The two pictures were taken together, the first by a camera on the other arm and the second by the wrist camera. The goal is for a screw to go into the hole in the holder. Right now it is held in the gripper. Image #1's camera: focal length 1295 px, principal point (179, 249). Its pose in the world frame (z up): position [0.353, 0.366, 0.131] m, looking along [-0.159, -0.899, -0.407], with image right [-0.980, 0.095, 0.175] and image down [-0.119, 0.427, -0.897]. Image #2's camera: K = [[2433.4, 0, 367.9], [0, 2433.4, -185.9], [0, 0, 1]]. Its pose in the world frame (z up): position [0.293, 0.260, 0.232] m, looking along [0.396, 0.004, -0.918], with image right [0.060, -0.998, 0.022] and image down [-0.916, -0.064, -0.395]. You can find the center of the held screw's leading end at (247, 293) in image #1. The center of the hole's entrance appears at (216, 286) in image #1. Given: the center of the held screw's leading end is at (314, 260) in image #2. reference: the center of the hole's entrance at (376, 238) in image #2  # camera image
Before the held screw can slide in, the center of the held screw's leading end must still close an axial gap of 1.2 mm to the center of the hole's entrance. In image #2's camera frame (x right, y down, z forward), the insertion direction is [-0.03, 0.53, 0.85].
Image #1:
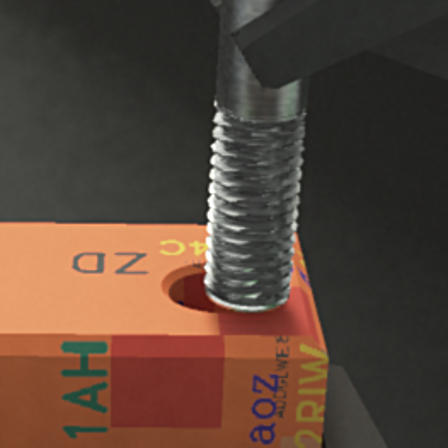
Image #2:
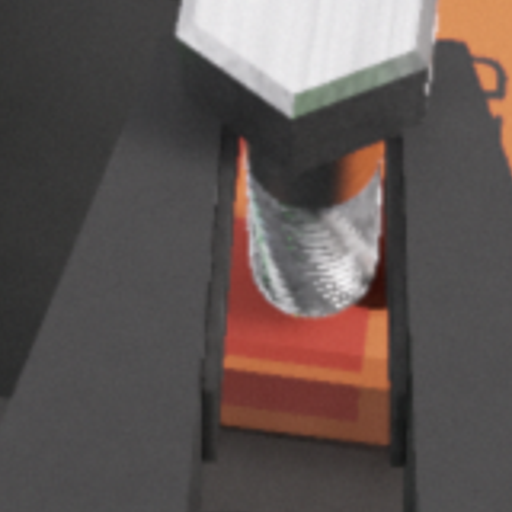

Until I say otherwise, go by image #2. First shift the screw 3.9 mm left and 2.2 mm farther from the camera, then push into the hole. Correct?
Not yet. That move goes the wrong way. Move the screw 3.9 mm right and 2.2 mm farther from the camera. Then slide it straight in.
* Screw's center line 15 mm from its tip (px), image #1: (258, 138)
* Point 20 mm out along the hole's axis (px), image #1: (225, 81)
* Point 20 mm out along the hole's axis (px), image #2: (388, 103)
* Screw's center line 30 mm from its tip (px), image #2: (313, 54)
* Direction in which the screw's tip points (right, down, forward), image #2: [-0.02, 0.52, 0.86]
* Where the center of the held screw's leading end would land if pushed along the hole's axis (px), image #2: (313, 267)
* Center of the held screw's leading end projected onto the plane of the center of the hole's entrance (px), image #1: (246, 305)
